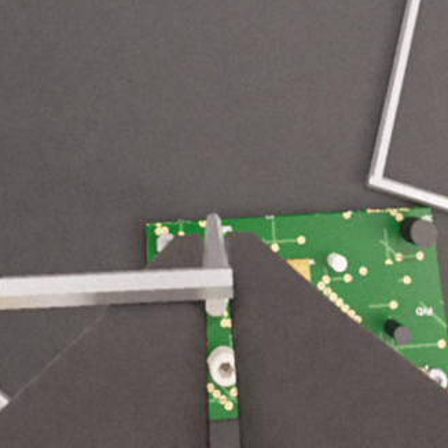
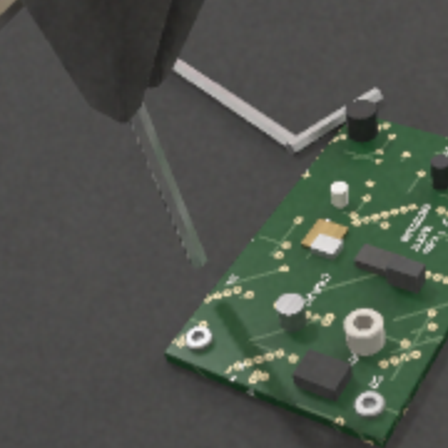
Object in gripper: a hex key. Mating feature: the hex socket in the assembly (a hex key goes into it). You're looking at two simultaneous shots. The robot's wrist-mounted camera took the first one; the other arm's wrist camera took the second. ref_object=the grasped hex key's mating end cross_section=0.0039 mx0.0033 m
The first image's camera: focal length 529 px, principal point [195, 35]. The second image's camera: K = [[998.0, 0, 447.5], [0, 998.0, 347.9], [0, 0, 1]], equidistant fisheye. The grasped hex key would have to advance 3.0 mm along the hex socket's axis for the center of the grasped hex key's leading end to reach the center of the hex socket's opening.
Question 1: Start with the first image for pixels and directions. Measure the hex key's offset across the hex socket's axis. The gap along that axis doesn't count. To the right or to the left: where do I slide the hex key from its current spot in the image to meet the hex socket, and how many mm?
To the right, 3.3 mm

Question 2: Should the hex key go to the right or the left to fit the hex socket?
It should go to the right.

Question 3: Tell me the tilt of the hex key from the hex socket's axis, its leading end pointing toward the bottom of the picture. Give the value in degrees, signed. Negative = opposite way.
+1

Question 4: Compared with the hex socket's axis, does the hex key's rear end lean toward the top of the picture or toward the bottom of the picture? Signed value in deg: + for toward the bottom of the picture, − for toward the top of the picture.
-1

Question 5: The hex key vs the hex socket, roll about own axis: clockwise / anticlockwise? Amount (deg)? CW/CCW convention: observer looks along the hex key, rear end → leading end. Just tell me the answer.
0°

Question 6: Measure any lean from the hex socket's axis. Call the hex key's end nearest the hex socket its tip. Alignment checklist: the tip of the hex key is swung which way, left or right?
right

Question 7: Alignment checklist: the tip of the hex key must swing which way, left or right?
left

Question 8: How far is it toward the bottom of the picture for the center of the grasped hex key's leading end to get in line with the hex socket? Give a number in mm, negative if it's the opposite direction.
+37.3

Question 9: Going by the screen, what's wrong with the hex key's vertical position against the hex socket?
It's high
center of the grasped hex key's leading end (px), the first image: [213, 220]
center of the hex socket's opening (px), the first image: [225, 370]
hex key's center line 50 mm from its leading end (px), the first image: [214, 248]
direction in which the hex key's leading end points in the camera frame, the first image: [0.03, 0.24, 0.97]
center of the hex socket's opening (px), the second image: [363, 322]
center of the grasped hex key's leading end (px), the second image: [198, 261]
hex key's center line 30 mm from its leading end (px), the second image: [156, 160]
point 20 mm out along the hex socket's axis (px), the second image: [355, 251]
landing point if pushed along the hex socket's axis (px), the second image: [201, 271]
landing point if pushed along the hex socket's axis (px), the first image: [211, 219]

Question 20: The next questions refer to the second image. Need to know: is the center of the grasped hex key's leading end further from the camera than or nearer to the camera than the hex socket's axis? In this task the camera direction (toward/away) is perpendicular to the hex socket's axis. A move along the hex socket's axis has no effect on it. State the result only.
further

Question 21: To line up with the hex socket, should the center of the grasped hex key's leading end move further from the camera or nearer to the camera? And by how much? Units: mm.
nearer, 22.7 mm
